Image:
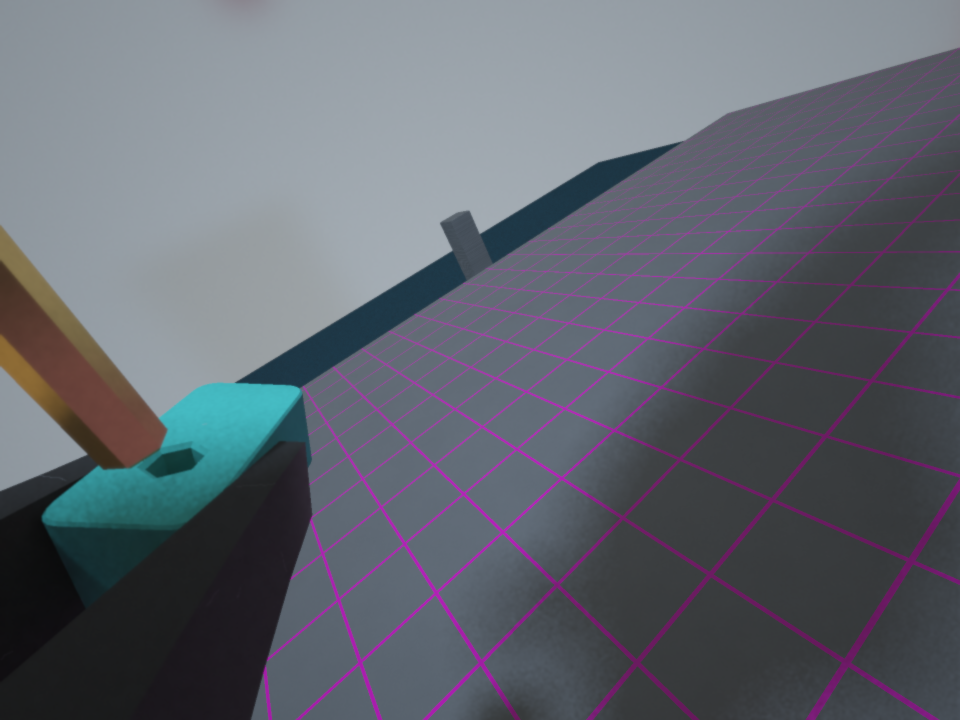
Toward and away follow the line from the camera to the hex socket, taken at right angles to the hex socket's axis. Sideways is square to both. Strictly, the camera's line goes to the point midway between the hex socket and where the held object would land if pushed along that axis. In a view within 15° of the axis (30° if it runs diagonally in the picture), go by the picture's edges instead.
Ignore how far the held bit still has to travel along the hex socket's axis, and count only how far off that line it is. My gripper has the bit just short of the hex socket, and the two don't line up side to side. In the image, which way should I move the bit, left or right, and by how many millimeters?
Right, 3 mm
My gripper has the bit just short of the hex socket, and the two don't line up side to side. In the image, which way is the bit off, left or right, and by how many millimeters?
Left, 3 mm
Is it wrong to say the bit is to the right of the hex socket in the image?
Yes
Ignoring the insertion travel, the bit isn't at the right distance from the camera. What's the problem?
It's too close to the camera.
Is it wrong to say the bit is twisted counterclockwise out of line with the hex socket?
No
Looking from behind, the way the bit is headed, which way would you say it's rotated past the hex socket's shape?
Counterclockwise.
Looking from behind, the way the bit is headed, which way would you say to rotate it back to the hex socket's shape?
Clockwise.
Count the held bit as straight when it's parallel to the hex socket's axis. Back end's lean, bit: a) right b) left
b
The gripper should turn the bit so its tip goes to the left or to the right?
So the tip goes to the left.
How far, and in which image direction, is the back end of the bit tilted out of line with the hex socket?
17° to the left
